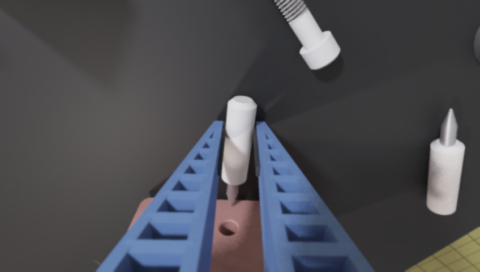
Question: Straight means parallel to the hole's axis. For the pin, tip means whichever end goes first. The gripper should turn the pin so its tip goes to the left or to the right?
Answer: So the tip goes to the right.
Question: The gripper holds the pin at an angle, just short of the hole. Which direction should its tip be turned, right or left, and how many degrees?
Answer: Right, 5 degrees
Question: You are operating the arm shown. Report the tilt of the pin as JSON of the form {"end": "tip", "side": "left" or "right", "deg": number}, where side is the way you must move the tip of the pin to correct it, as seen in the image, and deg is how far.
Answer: {"end": "tip", "side": "right", "deg": 5}
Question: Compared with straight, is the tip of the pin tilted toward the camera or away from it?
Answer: The tip is tilted 2° toward the camera.
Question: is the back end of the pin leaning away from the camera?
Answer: yes
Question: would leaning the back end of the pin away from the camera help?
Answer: no
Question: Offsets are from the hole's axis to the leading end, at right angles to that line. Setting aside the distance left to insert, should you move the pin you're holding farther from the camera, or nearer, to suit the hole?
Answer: Nearer
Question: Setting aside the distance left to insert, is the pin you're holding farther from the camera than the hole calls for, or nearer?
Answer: Farther
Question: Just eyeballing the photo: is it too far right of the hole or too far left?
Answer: It's too far right.
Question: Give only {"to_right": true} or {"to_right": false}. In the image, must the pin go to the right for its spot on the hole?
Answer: {"to_right": false}
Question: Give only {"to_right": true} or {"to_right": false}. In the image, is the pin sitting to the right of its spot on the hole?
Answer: {"to_right": true}
